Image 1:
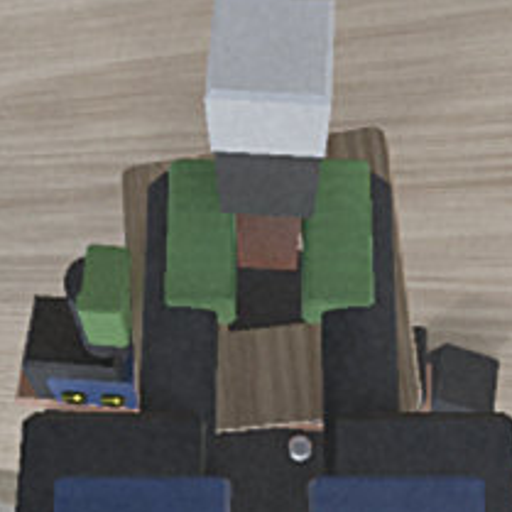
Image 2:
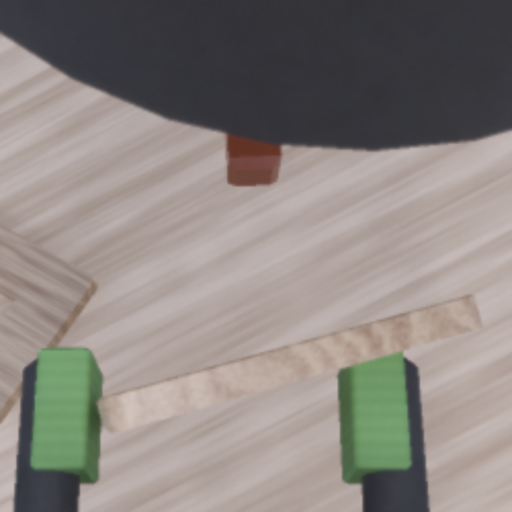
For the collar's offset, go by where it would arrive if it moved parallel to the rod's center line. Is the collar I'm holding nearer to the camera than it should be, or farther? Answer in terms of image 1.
It's farther than it should be.

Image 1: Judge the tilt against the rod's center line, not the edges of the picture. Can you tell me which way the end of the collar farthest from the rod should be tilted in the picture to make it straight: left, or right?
Left

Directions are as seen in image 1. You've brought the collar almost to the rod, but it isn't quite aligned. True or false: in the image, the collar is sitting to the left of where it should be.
True

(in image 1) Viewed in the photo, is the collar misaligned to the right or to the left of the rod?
Left

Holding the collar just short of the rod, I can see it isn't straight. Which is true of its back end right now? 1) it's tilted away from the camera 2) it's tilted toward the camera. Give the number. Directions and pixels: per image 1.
1

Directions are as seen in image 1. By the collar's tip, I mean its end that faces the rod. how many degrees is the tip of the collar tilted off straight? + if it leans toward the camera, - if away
+12.2°
